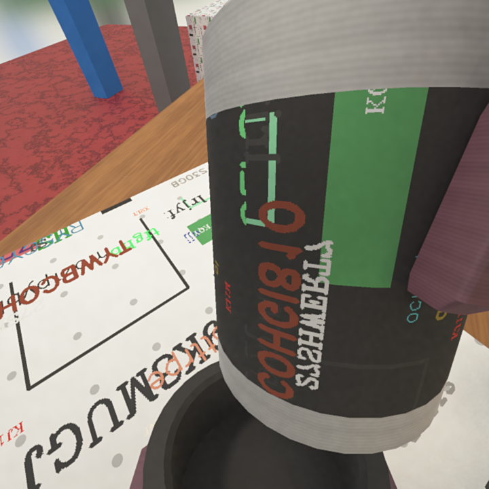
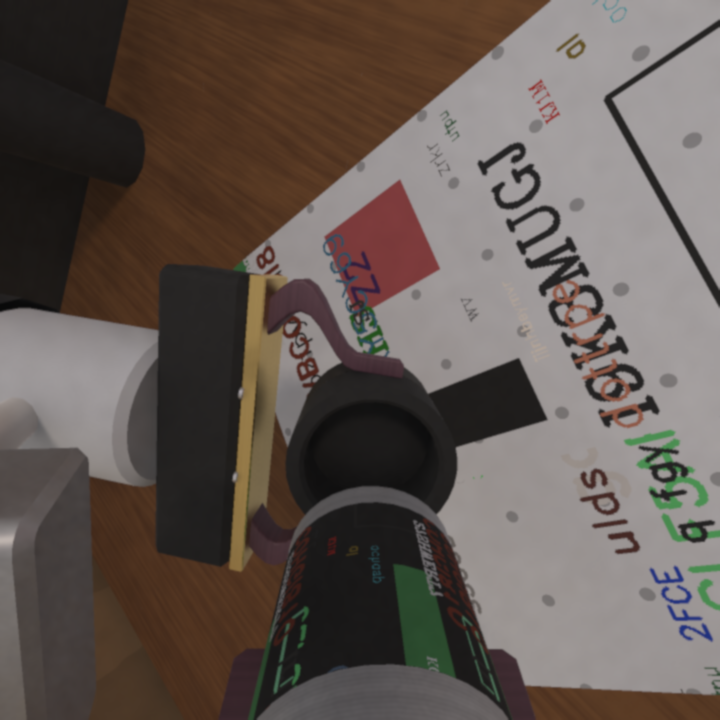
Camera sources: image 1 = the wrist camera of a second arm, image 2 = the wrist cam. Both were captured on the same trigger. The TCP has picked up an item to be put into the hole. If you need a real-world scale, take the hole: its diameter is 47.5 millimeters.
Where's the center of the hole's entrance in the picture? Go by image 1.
x=263, y=434

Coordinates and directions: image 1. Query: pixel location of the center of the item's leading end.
x=316, y=352

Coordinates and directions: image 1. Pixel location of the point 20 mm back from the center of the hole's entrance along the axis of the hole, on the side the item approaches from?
x=264, y=375

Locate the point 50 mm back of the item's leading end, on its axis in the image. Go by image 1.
x=340, y=115

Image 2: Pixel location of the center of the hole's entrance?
x=371, y=468

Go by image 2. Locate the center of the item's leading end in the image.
x=370, y=553

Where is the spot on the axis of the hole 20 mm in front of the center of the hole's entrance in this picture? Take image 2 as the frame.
x=374, y=502

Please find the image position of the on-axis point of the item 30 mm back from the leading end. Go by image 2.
x=375, y=658

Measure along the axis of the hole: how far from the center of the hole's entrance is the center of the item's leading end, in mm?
26.2 mm

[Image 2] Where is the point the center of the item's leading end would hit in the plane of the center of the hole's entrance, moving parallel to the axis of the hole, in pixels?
x=367, y=499

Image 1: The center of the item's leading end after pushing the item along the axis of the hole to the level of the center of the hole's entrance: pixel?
x=309, y=432

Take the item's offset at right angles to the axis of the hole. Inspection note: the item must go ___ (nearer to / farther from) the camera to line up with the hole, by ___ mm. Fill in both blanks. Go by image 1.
Nearer to, 2.9 mm

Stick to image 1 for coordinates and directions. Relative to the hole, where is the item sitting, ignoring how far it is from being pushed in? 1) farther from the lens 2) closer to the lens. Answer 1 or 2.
1

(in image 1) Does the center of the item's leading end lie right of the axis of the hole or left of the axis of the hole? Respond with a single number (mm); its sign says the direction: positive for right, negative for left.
12.0

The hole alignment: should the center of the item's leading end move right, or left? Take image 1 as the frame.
Left
